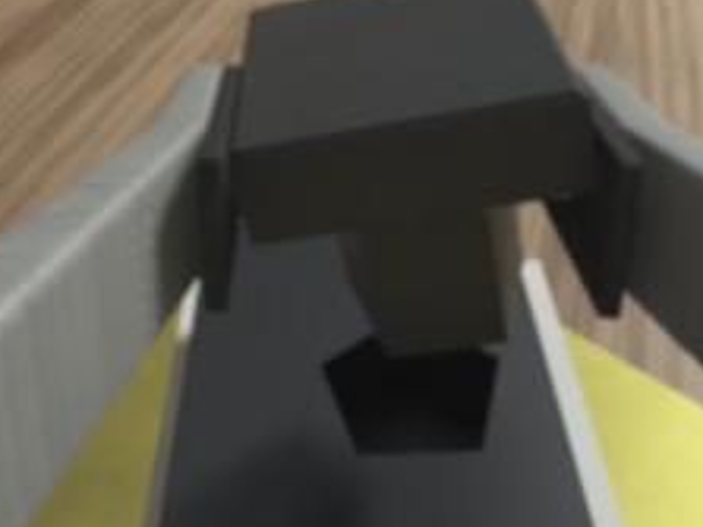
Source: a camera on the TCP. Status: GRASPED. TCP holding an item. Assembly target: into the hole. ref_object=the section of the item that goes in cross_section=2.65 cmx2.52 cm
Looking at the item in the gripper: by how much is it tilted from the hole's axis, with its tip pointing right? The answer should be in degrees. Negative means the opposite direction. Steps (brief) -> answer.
Tip at (439, 296)
30 mm back along its center line: (405, 129)
If it were straight, that would be at (433, 128)
The difference has a component of 28.7 px left
At about 7.74 px/mm, that's 28.7 / 7.74 = 3.7 mm
Its rear end leans asin(3.7 / 30) = 7° that way, so its tip points right
So: 7

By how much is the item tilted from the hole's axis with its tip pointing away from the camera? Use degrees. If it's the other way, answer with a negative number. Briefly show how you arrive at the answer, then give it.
Tip at (439, 296)
30 mm back along its center line: (405, 129)
If it were straight, that would be at (433, 128)
The difference has a component of 1.3 px farther from the camera
At about 4.29 px/mm, that's 1.3 / 4.29 = 0.3 mm
Its rear end leans asin(0.3 / 30) = 1° that way, so its tip points closer to the camera
So: -1
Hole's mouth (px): (411, 384)
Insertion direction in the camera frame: [0.13, 0.85, 0.50]
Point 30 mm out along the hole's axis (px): (403, 241)
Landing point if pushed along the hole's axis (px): (442, 386)
